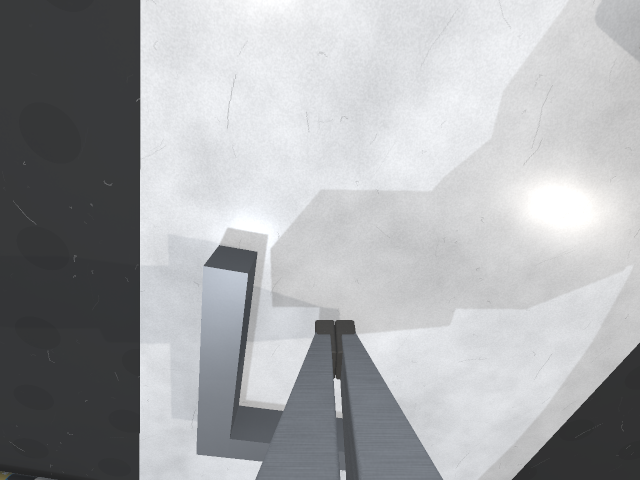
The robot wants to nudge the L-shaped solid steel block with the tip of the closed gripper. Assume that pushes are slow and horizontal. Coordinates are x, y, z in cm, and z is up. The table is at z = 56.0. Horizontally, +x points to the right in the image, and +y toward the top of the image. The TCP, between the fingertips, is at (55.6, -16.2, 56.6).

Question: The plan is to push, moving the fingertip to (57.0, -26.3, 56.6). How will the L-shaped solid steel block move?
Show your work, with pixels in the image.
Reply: The push goes from (334, 333) to (352, 452).
In the image, it goes mostly down.
The center of mass is at (262, 398). Projected to the push's height, it's at (264, 391).
The push's line passes right of the center of mass.
Pushing down, right of the center of mass, turns it clockwise.
Answer: It slides, and turns clockwise by about 20° (seen from above).
